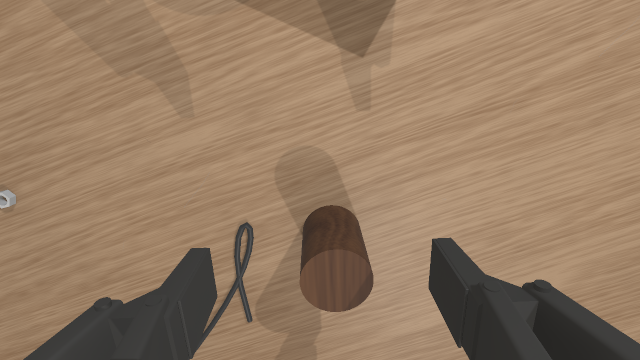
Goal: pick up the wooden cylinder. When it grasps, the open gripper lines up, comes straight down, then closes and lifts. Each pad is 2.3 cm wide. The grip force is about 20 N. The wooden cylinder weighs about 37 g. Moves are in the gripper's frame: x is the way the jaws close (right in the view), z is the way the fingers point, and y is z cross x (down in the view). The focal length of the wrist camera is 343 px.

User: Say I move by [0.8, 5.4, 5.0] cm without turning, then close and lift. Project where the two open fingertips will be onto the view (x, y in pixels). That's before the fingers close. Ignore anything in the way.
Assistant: [262, 300] and [410, 293]

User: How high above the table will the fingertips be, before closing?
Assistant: 3.3 cm

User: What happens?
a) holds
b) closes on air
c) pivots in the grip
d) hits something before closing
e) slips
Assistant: e
